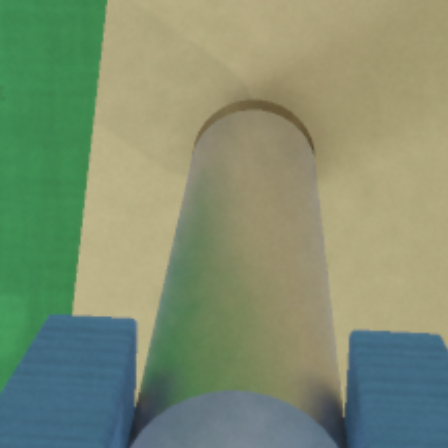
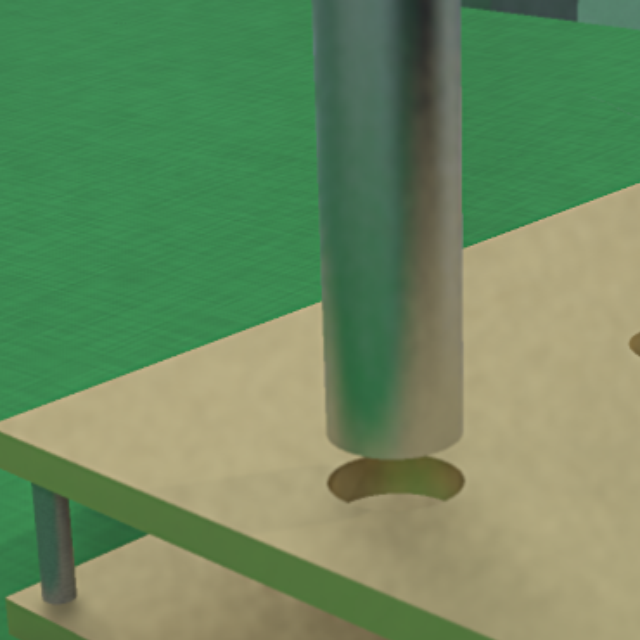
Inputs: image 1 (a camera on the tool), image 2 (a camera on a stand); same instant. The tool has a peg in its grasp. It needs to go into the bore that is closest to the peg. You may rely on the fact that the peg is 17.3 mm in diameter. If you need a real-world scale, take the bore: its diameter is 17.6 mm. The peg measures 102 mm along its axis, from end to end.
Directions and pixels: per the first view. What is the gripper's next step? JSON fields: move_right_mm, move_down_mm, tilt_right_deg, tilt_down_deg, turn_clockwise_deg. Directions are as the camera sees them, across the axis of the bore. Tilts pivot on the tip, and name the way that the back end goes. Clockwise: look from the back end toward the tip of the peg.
{"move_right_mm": 0.0, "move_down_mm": 0.0, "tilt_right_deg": 0, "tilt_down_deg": 0, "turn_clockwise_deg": 0}
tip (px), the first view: [253, 170]
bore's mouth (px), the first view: [253, 159]
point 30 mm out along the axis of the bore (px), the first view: [251, 214]
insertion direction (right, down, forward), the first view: [0.07, -0.22, 0.97]
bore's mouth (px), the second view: [395, 481]
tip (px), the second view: [394, 431]
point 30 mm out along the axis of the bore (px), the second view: [391, 257]
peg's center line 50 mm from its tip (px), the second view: [386, 39]
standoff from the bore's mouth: 6.9 mm
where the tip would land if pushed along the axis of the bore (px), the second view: [395, 481]
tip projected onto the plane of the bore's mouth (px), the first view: [253, 159]
